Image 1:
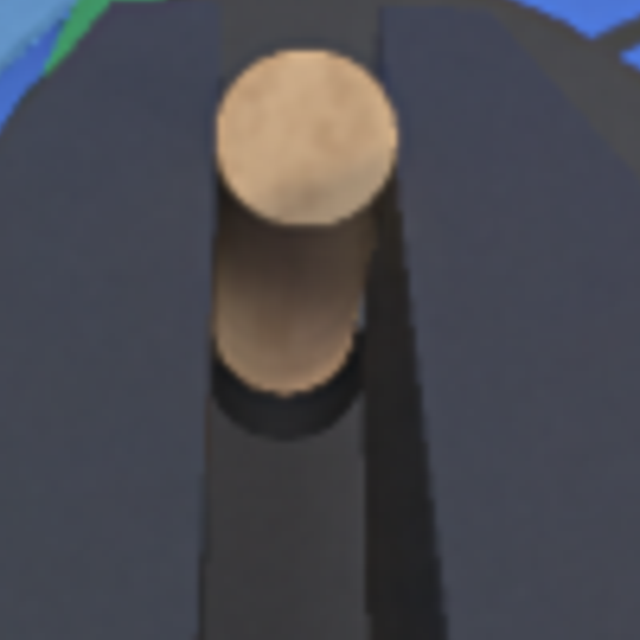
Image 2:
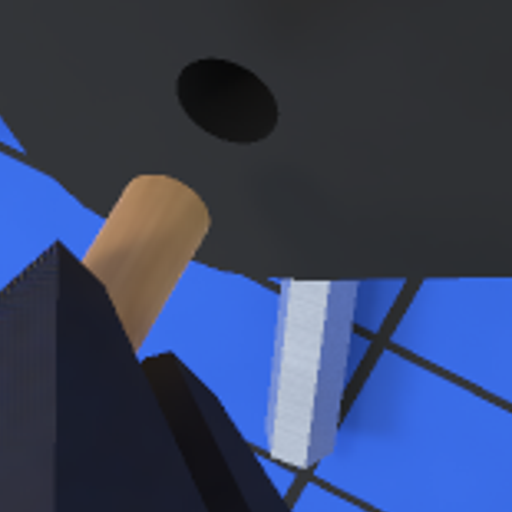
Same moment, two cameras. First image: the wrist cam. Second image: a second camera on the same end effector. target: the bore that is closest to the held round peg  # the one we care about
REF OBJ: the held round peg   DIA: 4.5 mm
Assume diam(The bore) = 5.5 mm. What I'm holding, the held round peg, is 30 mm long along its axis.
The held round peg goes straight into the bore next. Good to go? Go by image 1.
Yes. It's lined up and straight, so slide it straight in.
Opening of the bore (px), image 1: (284, 360)
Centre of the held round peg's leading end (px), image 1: (284, 323)
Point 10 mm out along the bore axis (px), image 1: (290, 313)
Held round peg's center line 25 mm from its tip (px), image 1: (301, 173)
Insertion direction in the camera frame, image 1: [0.01, 0.19, 0.98]
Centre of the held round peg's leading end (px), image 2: (166, 209)
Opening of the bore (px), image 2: (227, 101)
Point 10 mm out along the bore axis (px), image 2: (148, 234)
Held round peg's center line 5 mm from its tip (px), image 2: (125, 278)
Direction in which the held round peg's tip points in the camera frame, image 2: [0.44, -0.70, 0.56]
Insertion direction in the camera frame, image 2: [0.44, -0.70, 0.56]
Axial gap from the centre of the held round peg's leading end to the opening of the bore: 0.8 cm
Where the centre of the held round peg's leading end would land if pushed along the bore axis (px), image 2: (229, 103)
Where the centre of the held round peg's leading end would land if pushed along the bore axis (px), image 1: (279, 360)
